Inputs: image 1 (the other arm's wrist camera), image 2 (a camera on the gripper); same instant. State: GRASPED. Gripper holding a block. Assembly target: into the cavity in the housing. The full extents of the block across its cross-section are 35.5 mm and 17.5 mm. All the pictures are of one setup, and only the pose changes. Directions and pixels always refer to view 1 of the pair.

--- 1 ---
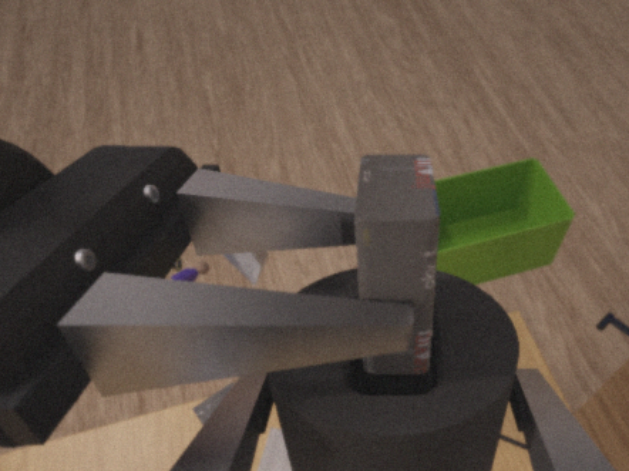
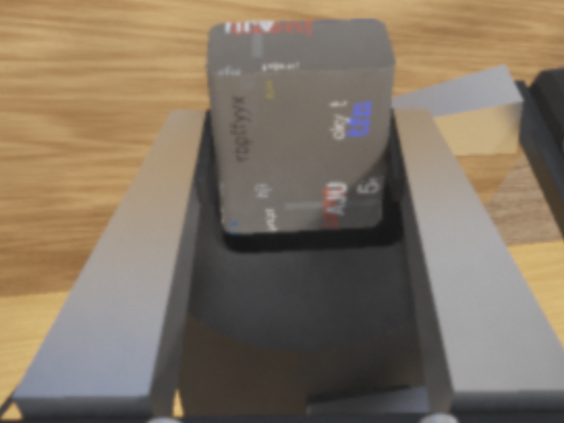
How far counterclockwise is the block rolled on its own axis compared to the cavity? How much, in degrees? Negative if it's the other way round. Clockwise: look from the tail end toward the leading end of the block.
0
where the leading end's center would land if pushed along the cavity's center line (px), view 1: (395, 330)

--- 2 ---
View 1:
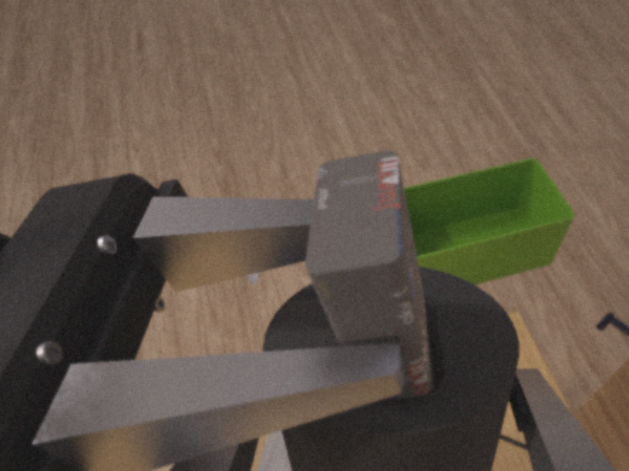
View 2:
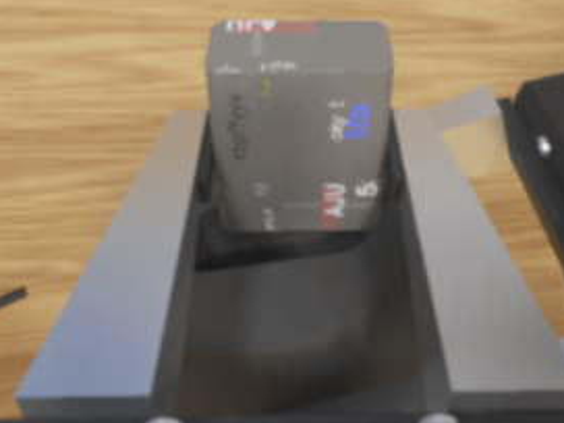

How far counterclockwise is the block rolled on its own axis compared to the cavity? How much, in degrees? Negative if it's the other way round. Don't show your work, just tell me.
0
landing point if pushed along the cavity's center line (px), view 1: (395, 354)

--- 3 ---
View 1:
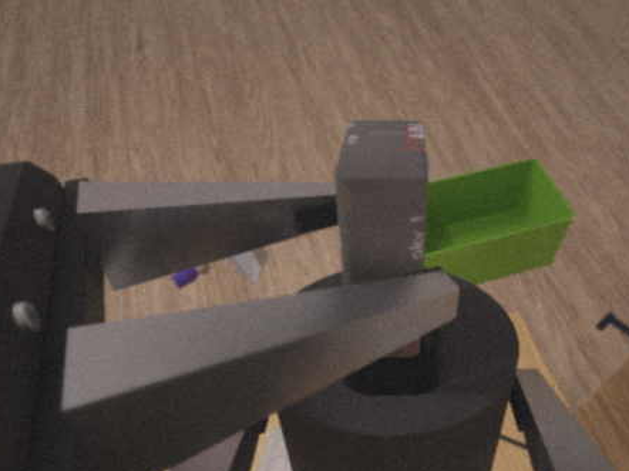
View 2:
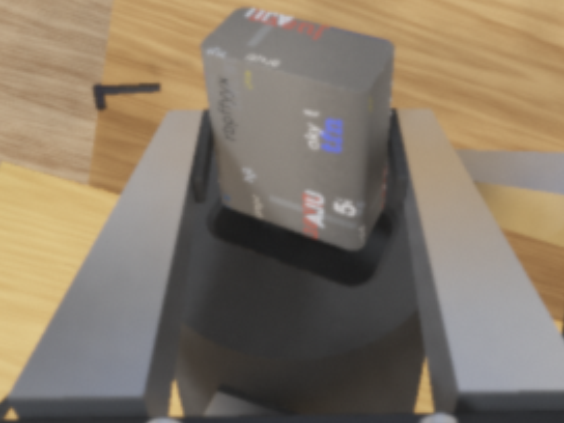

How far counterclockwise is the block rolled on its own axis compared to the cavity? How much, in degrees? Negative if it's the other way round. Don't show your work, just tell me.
-1
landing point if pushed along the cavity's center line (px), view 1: (386, 338)

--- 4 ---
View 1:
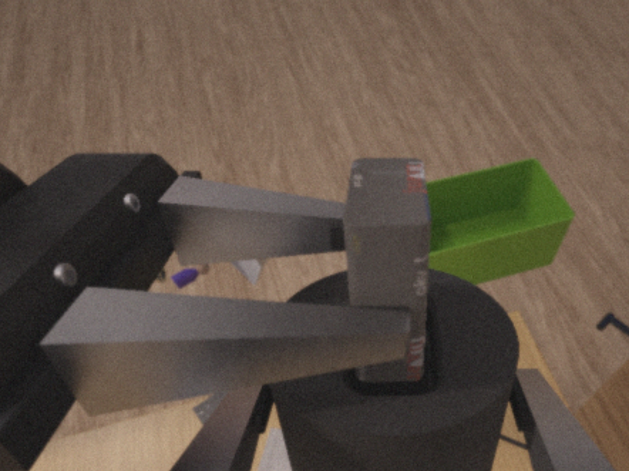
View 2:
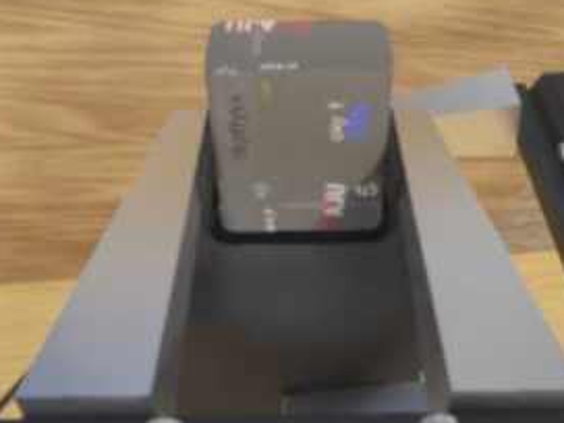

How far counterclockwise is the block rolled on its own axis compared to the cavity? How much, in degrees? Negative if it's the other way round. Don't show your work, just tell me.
0
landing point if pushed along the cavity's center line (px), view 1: (389, 337)

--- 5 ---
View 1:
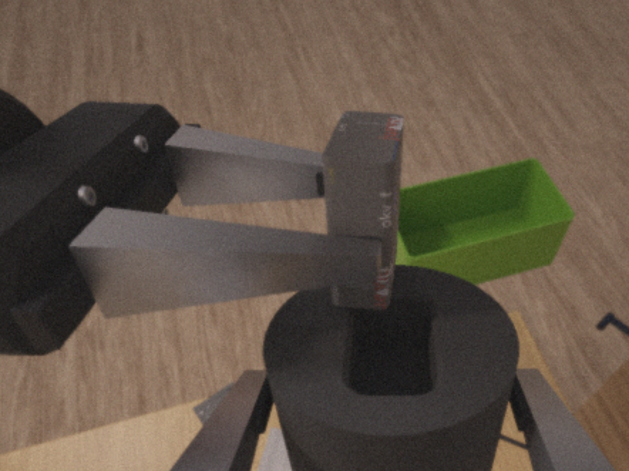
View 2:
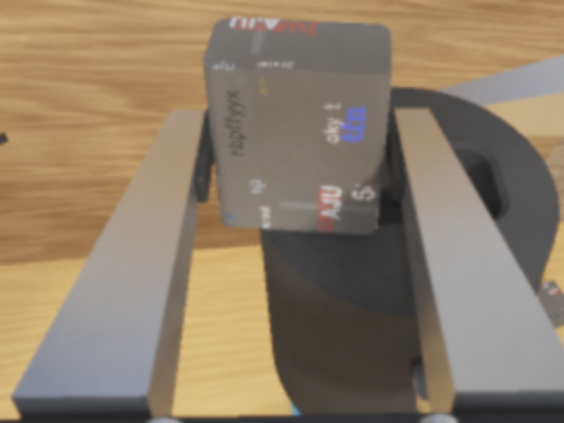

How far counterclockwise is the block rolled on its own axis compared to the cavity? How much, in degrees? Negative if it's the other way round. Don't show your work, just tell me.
-5
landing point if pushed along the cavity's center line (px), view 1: (366, 282)

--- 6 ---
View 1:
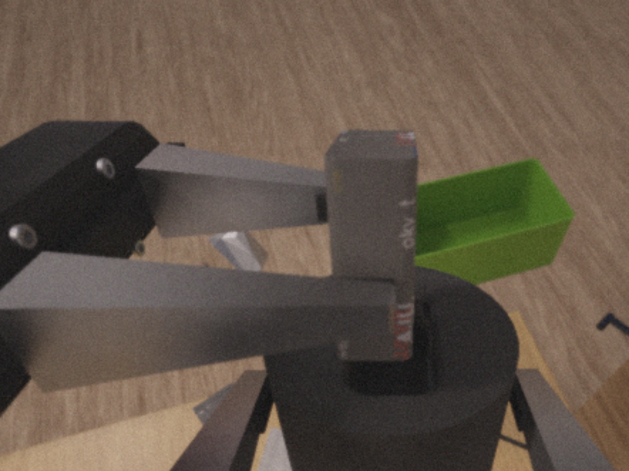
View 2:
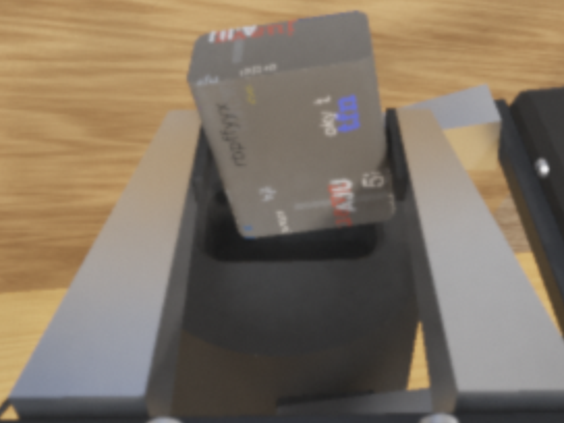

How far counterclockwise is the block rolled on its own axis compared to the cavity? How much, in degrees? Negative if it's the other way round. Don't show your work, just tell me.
-1
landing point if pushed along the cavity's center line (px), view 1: (378, 351)
